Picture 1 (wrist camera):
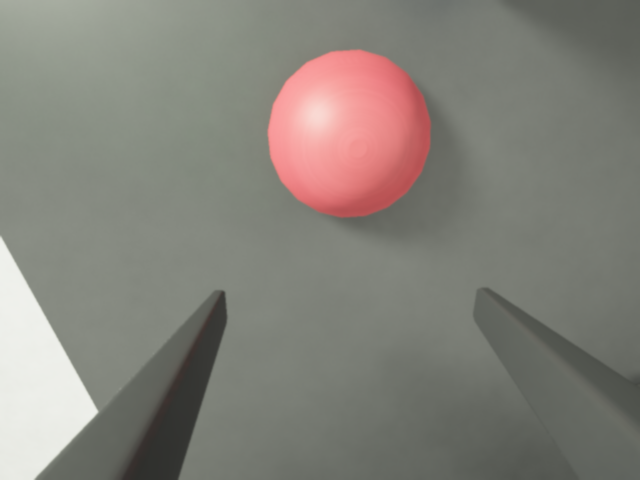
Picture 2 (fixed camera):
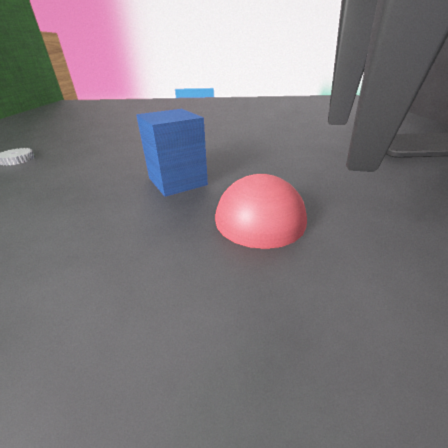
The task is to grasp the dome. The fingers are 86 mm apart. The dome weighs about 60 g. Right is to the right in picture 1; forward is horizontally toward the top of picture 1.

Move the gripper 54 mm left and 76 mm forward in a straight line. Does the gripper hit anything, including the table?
No
